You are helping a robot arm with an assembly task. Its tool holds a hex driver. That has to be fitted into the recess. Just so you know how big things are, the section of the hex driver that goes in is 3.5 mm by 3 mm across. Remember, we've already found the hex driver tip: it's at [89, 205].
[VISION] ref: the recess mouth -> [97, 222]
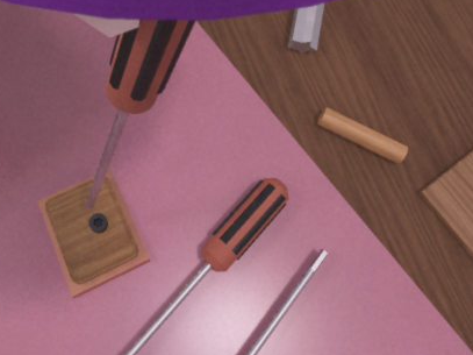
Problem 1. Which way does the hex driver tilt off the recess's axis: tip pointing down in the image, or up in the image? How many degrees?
Down, 9°

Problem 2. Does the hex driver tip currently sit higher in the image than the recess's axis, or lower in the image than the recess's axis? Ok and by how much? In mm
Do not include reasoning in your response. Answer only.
Higher, 2.8 mm

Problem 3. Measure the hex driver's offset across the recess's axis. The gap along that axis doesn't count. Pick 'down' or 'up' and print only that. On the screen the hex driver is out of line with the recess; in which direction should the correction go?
down

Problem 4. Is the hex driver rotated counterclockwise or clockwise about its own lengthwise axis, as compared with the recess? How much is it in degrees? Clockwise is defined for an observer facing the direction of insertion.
Unclear from this view: probably between 20° clockwise and 12° counterclockwise. I'd look again from closer, or from another side.

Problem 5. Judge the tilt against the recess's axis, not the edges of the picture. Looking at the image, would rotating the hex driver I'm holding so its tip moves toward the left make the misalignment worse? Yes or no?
Yes

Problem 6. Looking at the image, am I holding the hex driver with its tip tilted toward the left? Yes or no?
Yes

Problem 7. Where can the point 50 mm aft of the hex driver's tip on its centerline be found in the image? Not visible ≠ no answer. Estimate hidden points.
[112, 143]

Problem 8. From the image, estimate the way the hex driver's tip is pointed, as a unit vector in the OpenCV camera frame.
[-0.27, 0.55, 0.79]

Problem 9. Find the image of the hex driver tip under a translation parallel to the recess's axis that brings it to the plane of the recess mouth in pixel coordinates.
[95, 215]

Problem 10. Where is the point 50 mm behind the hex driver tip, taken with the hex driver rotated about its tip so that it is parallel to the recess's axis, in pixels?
[65, 165]

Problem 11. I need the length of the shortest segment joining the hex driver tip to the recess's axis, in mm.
3.0 mm
